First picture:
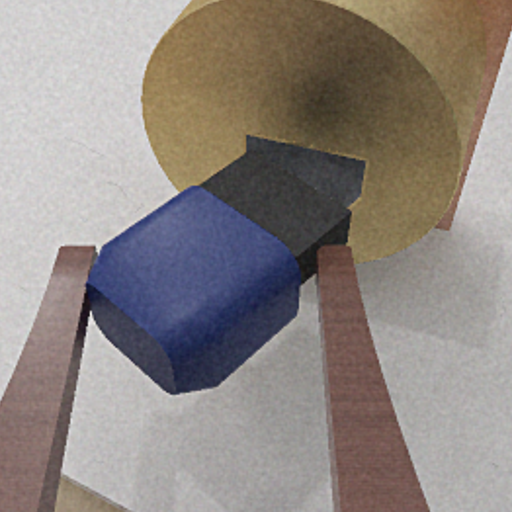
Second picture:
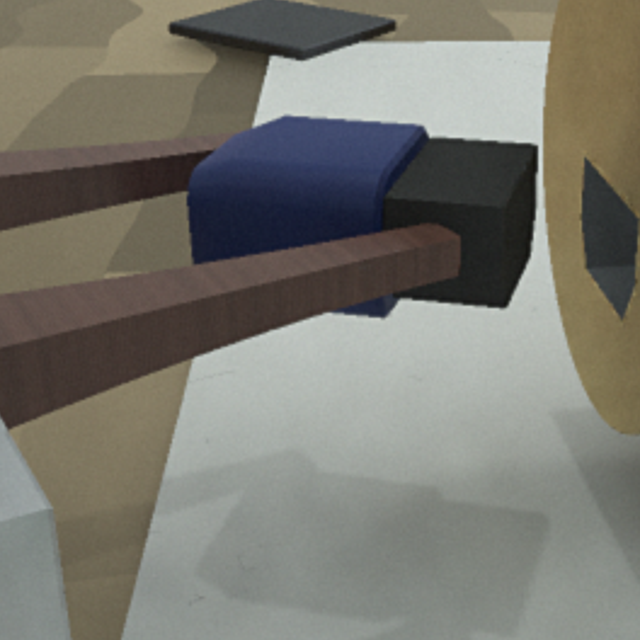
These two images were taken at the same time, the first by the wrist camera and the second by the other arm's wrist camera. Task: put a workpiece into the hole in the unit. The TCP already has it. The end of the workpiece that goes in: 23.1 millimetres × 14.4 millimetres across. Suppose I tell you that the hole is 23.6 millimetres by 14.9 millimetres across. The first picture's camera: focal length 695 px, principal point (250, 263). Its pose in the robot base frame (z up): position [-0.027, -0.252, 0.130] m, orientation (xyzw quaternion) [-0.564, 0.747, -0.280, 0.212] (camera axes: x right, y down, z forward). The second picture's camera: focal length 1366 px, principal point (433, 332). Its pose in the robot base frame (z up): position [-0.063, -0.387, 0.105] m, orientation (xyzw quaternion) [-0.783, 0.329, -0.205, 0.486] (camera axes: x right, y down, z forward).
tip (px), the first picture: (298, 207)
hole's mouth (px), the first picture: (302, 177)
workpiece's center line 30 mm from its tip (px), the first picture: (175, 303)
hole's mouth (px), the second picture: (607, 240)
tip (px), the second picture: (521, 229)
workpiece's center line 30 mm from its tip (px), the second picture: (290, 209)
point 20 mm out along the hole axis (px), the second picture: (453, 251)
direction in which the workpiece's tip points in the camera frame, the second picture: [0.97, 0.10, -0.22]
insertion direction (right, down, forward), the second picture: [0.98, -0.08, 0.16]
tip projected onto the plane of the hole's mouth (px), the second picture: (614, 222)
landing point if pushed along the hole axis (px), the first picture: (316, 166)
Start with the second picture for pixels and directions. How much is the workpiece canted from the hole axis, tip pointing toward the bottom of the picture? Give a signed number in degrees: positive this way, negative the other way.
9
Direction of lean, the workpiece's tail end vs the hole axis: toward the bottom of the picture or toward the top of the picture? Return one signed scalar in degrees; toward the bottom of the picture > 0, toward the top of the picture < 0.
-9
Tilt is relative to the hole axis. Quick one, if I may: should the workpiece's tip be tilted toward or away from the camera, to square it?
Away
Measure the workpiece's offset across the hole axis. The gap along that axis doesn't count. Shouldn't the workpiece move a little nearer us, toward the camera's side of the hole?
No
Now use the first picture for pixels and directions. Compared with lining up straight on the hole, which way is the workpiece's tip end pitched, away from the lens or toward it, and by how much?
Toward the lens, 7°
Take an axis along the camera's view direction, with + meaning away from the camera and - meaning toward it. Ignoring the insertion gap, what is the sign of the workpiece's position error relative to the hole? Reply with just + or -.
-
